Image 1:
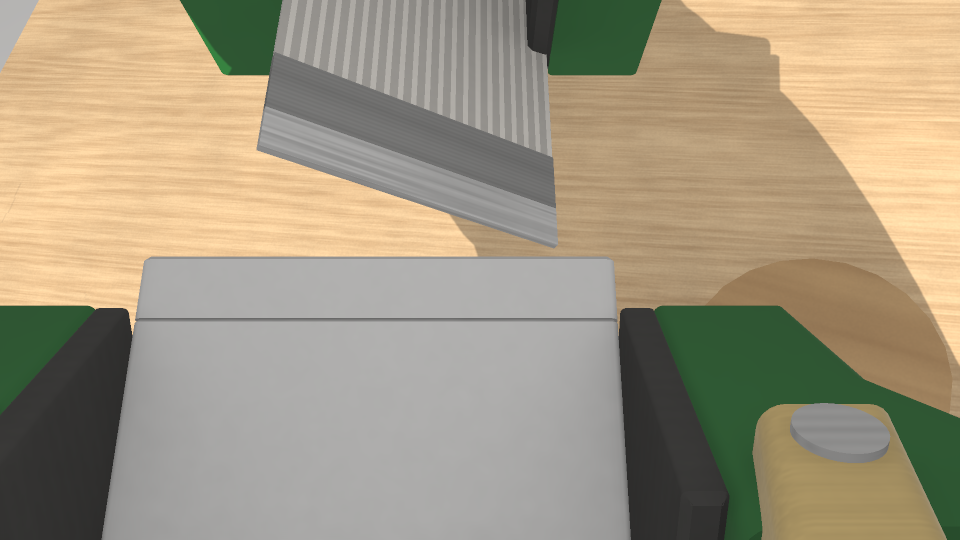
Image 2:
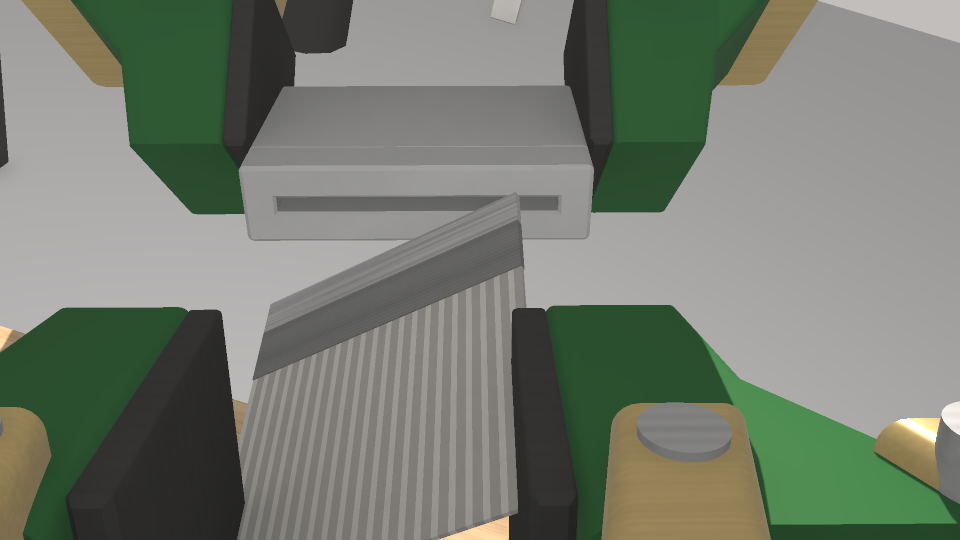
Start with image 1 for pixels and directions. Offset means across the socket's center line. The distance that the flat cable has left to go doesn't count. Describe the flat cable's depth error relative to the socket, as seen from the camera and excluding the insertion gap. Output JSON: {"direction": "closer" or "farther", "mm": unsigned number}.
{"direction": "farther", "mm": 1}
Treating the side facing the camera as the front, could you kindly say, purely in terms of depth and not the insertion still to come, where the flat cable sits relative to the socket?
Behind it
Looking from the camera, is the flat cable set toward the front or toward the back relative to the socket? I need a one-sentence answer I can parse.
It is set toward the back.
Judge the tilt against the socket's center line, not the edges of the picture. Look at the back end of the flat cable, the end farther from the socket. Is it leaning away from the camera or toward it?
Away
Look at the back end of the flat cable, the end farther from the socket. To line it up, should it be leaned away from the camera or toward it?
Toward it
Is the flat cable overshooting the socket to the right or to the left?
right
